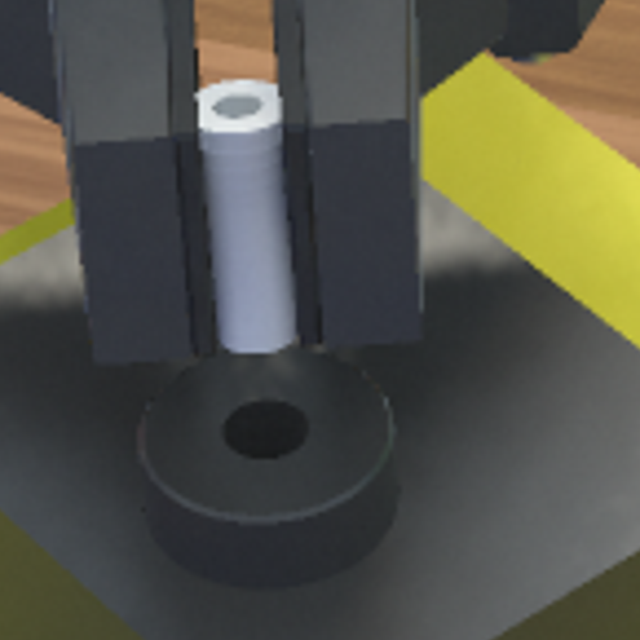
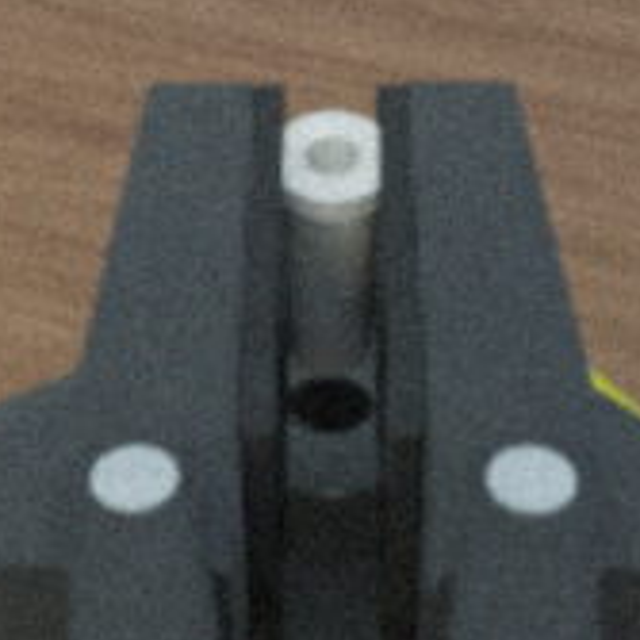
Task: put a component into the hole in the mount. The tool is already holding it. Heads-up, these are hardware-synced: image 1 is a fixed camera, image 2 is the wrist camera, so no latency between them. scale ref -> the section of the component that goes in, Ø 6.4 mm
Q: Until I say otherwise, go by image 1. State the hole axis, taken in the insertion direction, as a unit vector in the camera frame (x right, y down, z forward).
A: [0.07, 0.78, 0.62]

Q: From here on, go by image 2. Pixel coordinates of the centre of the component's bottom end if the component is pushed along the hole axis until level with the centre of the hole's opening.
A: [330, 424]

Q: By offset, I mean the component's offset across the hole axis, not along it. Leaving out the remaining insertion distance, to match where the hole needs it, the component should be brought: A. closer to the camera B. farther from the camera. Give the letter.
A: B

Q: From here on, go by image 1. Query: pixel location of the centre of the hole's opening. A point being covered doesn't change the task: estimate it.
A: [265, 429]

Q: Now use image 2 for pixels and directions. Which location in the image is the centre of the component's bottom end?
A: [330, 345]

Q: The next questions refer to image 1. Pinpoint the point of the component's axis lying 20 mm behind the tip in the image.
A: [238, 116]

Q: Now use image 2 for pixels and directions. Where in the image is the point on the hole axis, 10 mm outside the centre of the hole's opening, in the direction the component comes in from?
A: [330, 308]

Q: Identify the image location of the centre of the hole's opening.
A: [330, 404]

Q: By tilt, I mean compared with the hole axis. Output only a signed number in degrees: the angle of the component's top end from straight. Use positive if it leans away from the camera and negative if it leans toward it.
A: -12

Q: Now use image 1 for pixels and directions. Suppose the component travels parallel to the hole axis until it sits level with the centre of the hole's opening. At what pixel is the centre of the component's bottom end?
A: [264, 408]

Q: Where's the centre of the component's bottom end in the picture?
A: [257, 333]
